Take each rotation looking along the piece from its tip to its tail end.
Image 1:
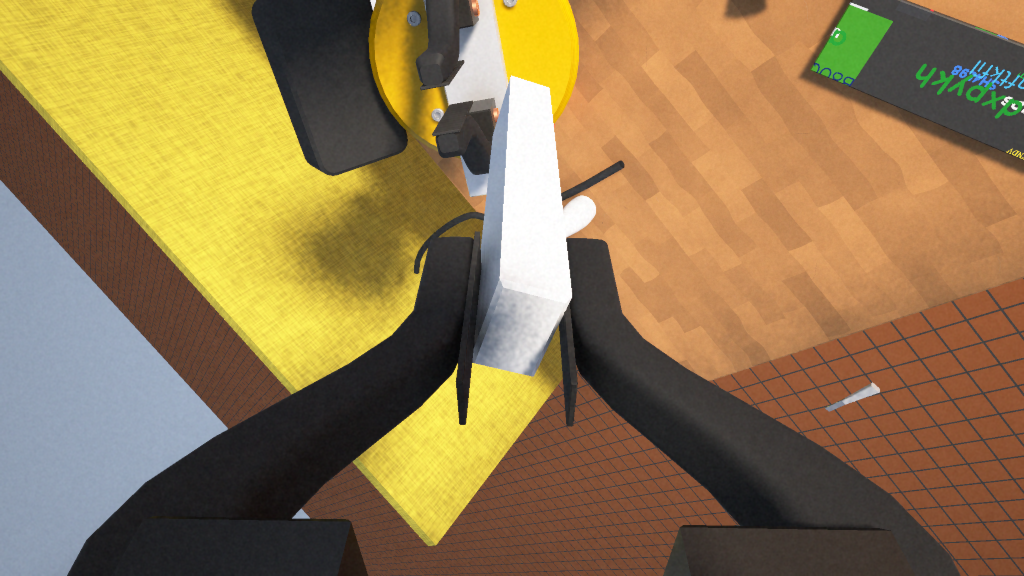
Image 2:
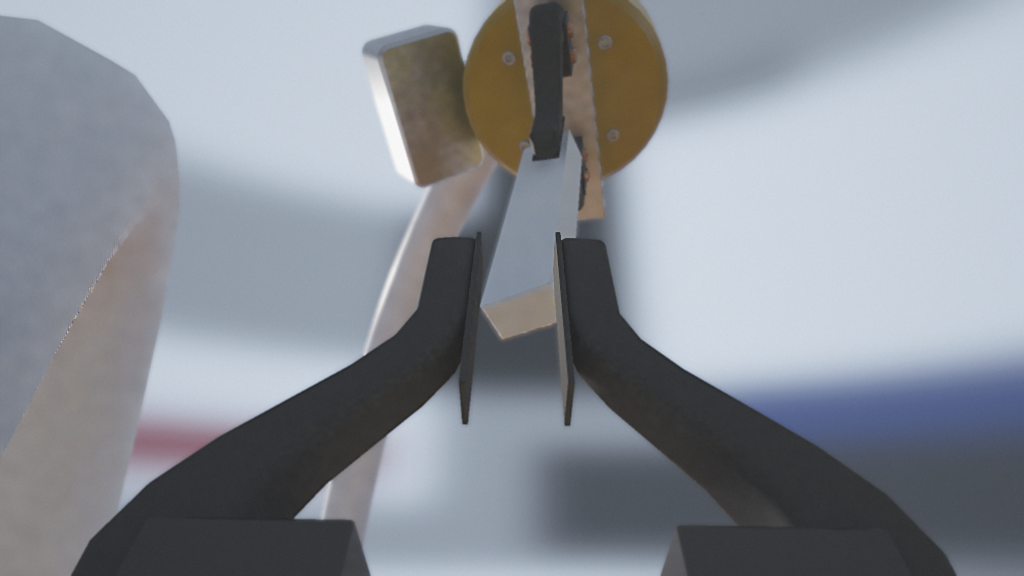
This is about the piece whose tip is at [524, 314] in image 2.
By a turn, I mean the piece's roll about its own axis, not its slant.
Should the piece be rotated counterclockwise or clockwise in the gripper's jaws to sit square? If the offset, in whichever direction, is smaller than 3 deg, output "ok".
Clockwise
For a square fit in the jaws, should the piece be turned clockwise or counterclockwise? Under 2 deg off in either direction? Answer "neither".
Clockwise
